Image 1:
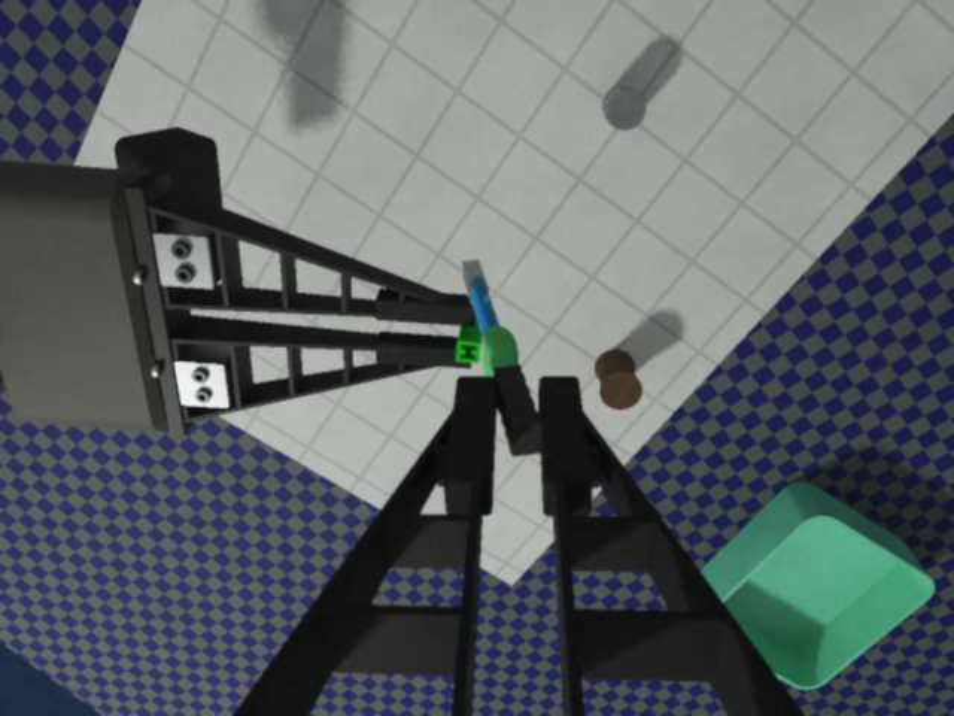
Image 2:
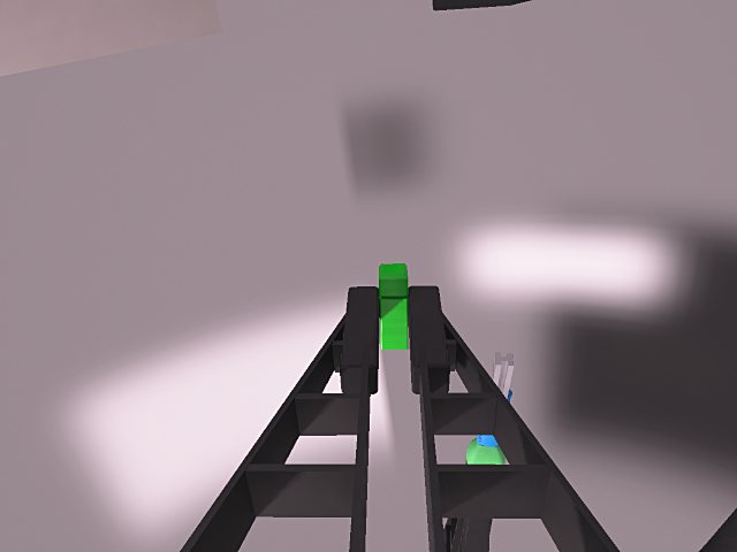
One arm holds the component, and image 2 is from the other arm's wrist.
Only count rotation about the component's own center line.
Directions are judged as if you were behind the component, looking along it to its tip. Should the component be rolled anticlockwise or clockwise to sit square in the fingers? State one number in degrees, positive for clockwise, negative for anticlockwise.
0
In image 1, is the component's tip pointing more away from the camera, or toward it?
Away
